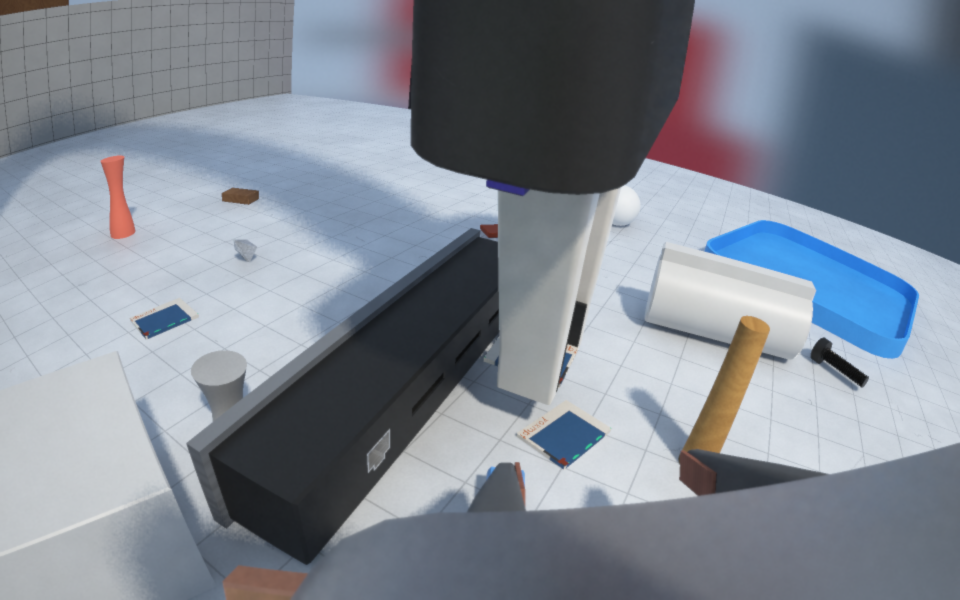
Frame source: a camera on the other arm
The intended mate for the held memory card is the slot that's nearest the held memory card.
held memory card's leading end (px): [495, 342]
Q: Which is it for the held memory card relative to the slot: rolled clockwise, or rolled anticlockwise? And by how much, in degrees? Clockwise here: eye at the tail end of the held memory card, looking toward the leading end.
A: anticlockwise, 7 deg
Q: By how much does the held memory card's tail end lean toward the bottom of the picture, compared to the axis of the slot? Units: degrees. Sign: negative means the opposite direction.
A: 1
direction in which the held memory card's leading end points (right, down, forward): [-0.90, -0.29, 0.32]
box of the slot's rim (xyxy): [455, 330, 480, 365]
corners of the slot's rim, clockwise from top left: [480, 330], [480, 336], [455, 365], [456, 358]
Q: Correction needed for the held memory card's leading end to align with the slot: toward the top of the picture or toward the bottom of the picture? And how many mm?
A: down, 5.3 mm
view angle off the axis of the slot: 73 deg
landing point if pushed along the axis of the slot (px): [471, 334]
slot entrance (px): [468, 347]
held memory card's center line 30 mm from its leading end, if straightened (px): [565, 364]
